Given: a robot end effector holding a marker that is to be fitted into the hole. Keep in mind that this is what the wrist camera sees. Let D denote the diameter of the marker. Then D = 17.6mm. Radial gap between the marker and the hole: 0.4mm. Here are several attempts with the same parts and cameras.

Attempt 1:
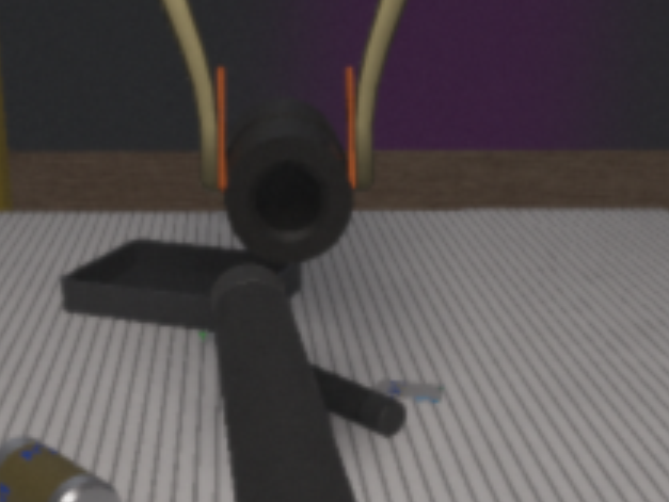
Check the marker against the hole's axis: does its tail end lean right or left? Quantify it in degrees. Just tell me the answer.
Right, 4 deg

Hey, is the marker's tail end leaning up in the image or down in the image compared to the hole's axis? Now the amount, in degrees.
0 deg

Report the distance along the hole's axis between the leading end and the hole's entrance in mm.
Can't tell exactly when looking along the axis: about 44 to 75 mm. A side view would settle it.

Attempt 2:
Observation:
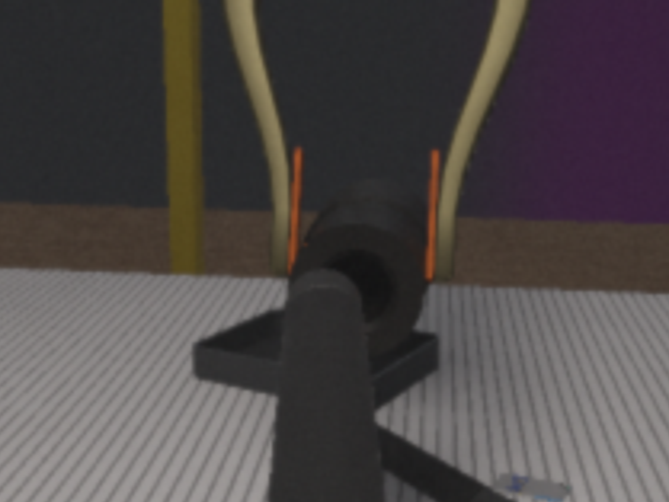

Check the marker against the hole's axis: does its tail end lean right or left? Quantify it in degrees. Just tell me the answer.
Right, 7 deg

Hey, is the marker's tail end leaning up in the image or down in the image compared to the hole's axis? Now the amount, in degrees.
Down, 3 deg

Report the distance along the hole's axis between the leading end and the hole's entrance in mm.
Can't tell exactly when looking along the axis: about 17 to 46 mm. A side view would settle it.

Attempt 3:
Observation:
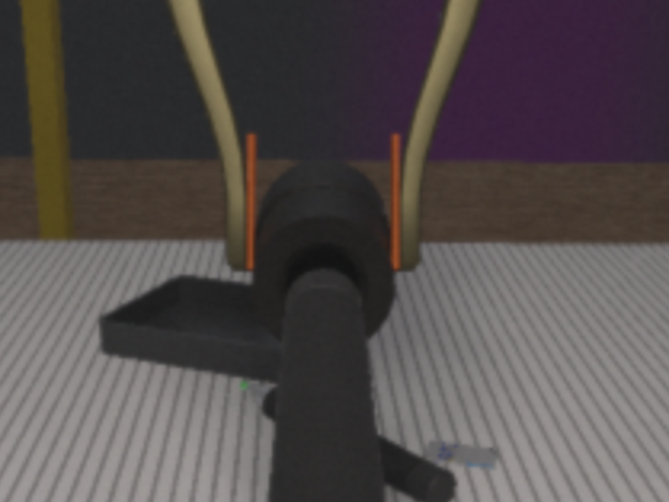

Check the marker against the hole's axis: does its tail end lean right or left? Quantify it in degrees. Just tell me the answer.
0 deg

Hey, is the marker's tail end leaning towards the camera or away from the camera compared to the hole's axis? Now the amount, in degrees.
0 deg

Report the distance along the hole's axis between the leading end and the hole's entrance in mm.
Can't tell exactly from this far: about 4 to 32 mm. A closer look would help.

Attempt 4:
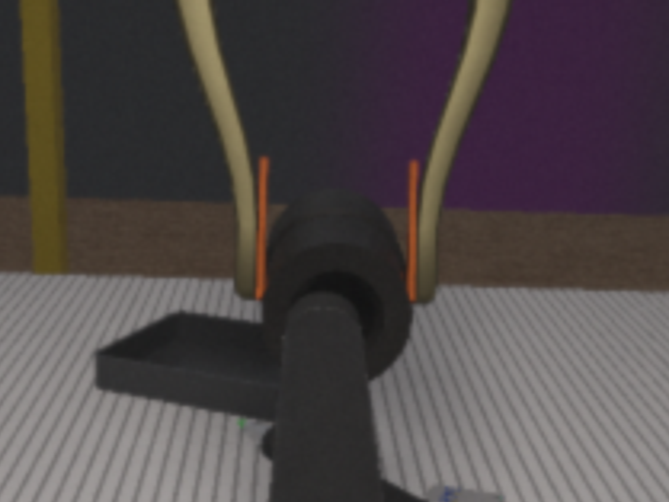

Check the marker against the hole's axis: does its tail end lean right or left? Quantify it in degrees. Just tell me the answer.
0 deg

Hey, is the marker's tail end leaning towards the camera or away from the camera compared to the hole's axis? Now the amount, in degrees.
0 deg

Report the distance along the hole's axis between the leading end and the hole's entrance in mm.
Can't tell exactly from this far: about 0 to 17 mm. A closer look would help.

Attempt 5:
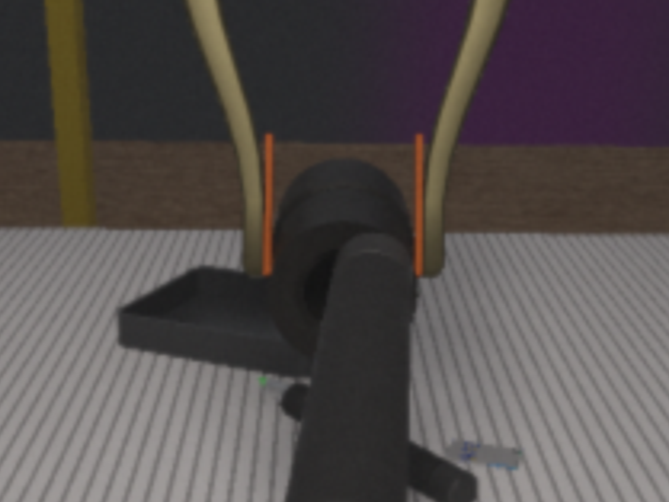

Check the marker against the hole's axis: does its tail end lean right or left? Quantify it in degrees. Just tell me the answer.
Left, 4 deg

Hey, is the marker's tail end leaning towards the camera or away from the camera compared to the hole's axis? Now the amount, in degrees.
Away, 3 deg
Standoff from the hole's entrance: 4.2 mm

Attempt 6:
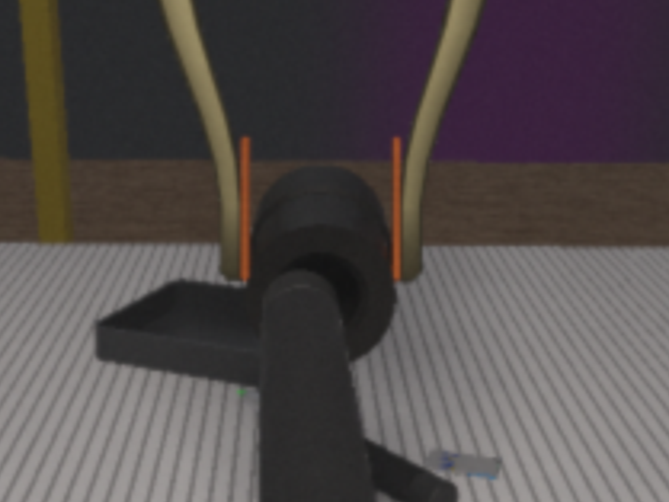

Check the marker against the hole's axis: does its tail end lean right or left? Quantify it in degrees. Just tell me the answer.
Right, 2 deg

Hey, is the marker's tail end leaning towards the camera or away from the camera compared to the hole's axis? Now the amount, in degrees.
0 deg

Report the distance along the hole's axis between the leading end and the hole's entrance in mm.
Can't tell exactly from this far: about 0 to 19 mm. A closer look would help.
